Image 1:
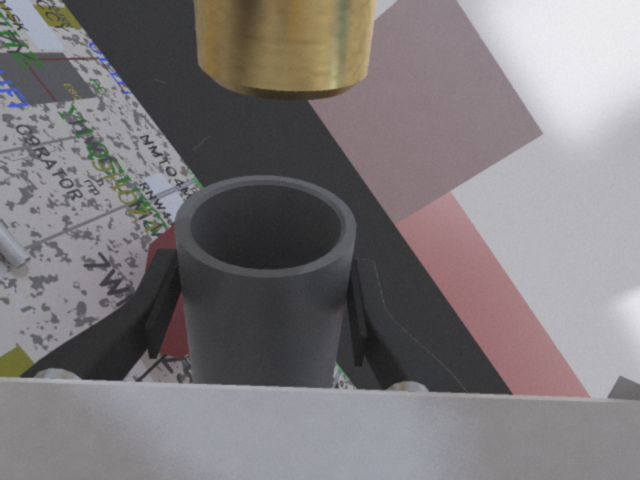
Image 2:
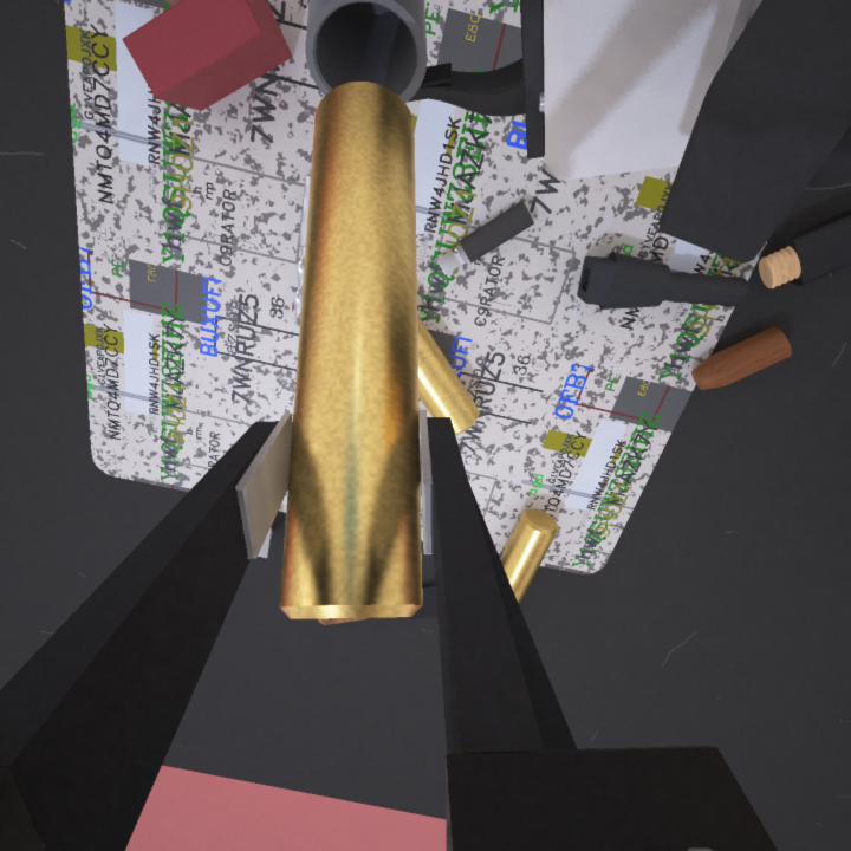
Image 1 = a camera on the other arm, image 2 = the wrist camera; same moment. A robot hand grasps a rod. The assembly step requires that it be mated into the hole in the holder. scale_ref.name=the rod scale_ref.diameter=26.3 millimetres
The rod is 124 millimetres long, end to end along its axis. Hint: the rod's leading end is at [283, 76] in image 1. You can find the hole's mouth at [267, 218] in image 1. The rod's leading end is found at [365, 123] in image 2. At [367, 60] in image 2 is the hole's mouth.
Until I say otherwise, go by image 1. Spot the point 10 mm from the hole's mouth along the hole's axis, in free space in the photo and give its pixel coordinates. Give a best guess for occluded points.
[268, 173]

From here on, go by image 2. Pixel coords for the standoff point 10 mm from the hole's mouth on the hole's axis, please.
[366, 84]

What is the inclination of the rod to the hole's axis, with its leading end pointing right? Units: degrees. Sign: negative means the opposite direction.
1

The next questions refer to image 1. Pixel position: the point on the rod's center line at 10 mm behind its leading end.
[285, 7]

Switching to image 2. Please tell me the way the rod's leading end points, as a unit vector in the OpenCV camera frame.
[-0.01, -0.94, 0.34]

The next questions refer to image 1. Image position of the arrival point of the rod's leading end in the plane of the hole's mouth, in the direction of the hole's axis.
[278, 220]

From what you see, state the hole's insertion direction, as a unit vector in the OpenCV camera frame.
[-0.08, 0.80, 0.59]

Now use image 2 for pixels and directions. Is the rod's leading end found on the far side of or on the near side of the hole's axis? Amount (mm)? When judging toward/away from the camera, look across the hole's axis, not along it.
2.2 mm to the near side

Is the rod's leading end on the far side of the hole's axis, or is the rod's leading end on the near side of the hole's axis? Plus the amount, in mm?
2.2 mm to the near side

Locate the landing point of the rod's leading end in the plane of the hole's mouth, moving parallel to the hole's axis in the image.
[366, 52]

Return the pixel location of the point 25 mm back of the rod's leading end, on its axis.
[363, 197]

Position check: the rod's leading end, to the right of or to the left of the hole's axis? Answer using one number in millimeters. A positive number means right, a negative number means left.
-0.3

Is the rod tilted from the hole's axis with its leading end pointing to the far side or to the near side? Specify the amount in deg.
1° to the near side

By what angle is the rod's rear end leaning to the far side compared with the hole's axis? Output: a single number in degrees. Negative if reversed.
1

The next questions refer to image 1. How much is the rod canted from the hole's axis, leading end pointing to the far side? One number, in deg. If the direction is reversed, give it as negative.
-1

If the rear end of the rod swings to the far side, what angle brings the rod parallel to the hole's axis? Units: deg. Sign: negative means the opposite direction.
-1
